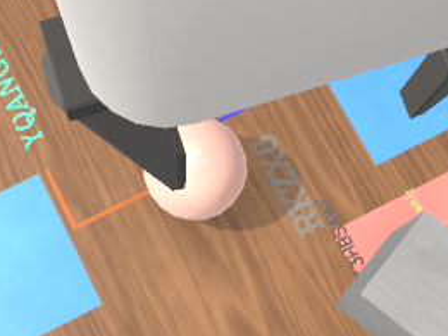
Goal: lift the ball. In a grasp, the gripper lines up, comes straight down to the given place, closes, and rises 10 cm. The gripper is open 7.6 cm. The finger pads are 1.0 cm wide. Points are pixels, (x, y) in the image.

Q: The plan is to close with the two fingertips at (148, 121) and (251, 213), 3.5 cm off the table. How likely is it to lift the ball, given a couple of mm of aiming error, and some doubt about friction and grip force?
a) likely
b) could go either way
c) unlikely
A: a
